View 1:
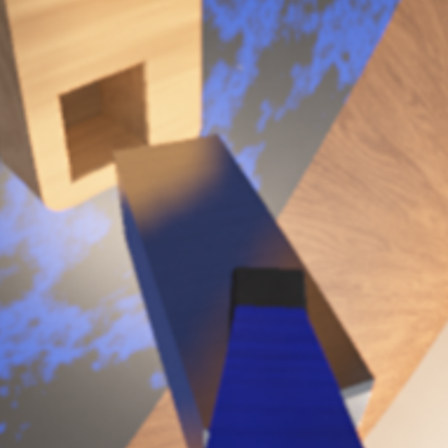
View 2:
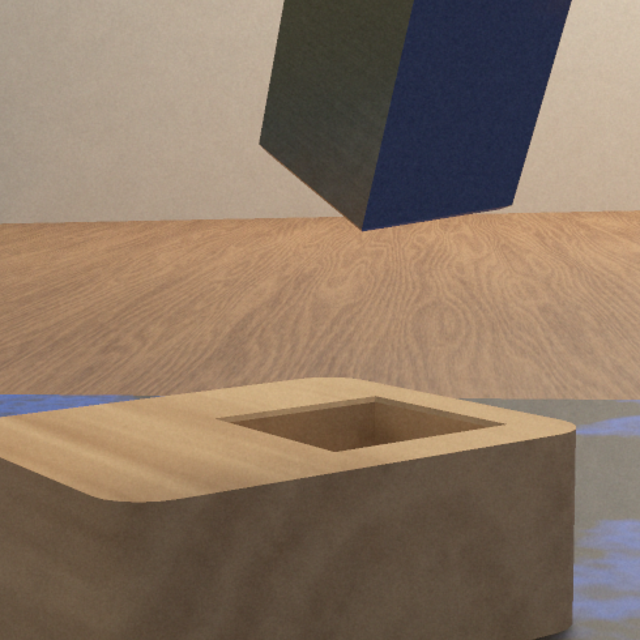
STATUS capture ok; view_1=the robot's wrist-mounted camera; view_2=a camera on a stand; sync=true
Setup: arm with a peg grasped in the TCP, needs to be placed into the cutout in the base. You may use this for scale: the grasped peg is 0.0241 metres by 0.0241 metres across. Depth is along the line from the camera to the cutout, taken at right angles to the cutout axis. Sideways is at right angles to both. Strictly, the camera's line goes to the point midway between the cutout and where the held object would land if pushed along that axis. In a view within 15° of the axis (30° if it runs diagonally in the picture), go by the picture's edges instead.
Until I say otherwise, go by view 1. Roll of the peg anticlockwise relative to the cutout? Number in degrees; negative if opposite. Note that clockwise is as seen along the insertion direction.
0

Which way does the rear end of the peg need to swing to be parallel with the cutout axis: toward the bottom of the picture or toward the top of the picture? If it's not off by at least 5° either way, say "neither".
Up

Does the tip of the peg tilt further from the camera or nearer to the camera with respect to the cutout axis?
Further

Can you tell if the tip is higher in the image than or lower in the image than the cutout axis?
Lower

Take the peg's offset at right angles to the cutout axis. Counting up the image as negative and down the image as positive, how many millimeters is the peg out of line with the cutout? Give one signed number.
+4 mm

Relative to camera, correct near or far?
Far

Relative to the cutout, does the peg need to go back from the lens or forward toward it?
Back from the lens, 4 mm.

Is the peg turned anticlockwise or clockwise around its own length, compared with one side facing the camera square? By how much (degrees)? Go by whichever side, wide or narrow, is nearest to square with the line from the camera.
Clockwise, 17°

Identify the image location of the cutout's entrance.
(107, 122)

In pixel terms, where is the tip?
(168, 185)

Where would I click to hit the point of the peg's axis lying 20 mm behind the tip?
(191, 236)

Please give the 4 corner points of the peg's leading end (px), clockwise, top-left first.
(116, 152), (212, 136), (214, 213), (127, 231)

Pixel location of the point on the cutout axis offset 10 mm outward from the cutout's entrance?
(129, 136)

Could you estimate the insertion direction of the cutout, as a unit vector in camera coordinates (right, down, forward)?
[-0.61, -0.47, 0.64]

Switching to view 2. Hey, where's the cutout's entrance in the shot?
(357, 421)

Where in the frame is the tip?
(382, 181)

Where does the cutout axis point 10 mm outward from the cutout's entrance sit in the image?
(356, 350)

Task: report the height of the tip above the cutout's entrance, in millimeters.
33 mm

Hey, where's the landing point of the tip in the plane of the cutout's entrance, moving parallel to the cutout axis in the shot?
(383, 427)

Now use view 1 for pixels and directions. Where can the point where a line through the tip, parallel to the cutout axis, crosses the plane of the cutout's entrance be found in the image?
(90, 129)
